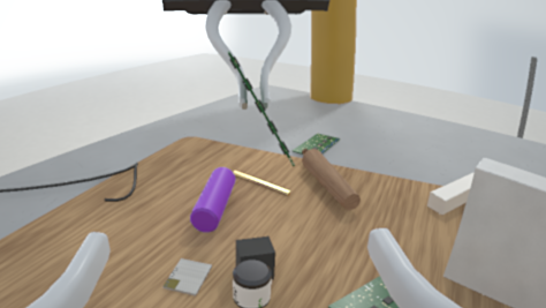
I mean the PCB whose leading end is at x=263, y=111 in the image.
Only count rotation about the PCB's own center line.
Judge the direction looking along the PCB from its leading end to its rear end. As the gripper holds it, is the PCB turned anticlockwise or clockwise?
Anticlockwise
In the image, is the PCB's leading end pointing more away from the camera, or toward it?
Toward
